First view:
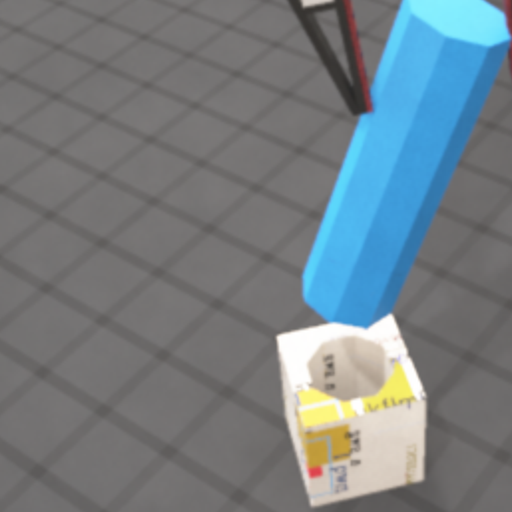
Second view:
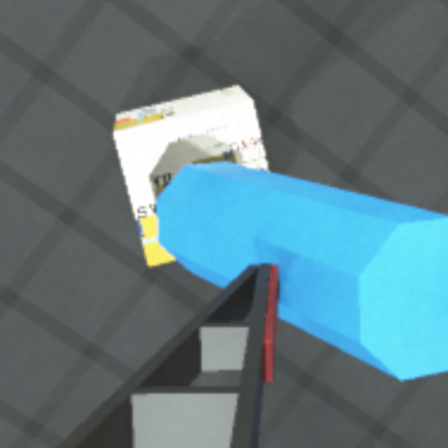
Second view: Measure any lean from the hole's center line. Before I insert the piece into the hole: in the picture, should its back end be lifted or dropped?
Dropped
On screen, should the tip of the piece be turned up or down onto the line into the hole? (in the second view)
up
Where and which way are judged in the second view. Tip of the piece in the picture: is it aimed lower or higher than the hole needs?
lower
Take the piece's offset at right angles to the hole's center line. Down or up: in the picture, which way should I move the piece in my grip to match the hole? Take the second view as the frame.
up
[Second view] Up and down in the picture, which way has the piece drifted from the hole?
Down
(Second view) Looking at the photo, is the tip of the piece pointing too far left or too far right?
It's pointing too far left.
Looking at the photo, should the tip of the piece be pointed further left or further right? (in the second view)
It should be pointed further right.
